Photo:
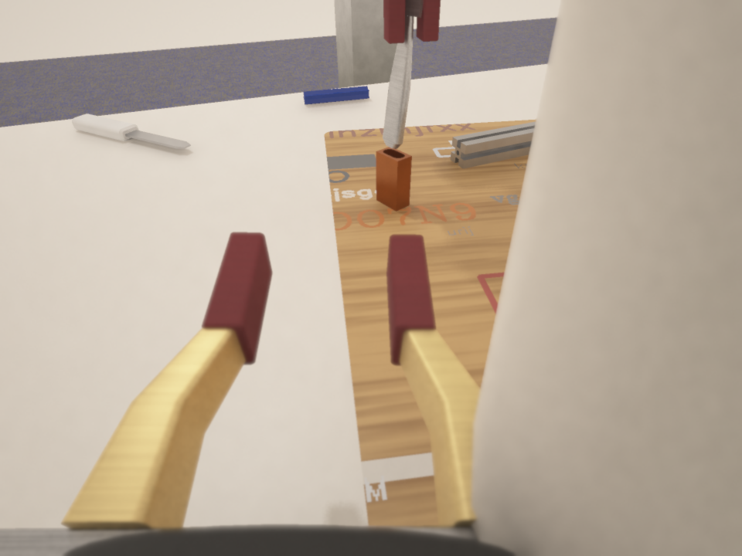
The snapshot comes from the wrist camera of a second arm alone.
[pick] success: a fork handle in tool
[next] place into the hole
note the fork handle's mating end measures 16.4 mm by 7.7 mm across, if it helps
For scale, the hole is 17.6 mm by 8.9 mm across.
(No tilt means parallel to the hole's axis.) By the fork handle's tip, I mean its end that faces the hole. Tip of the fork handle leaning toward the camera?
Yes

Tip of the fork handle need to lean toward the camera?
No

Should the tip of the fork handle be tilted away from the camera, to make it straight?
Yes

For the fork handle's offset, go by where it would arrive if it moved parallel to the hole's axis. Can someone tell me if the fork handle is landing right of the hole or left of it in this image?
It's landing left of it.

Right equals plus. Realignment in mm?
1 mm

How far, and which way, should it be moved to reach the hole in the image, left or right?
1 mm right

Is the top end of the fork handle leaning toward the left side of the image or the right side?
Right side

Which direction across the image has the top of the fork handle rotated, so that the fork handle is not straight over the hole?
Right
